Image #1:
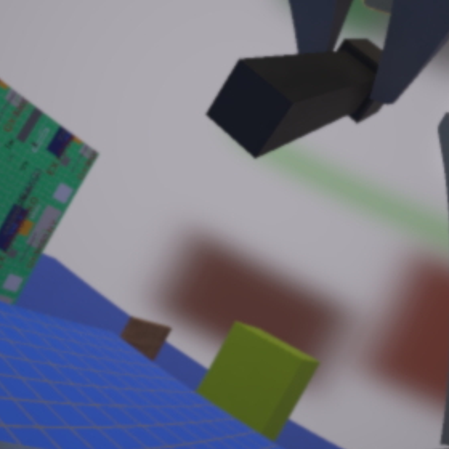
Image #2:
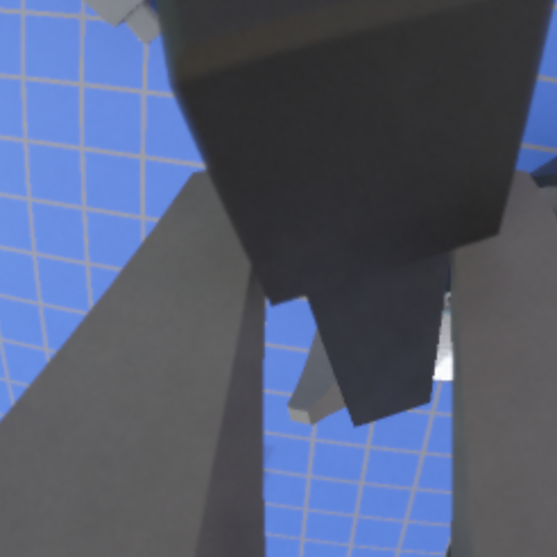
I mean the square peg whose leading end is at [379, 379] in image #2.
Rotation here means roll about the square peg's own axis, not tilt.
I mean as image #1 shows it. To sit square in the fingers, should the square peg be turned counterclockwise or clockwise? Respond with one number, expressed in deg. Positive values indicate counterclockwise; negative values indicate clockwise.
19
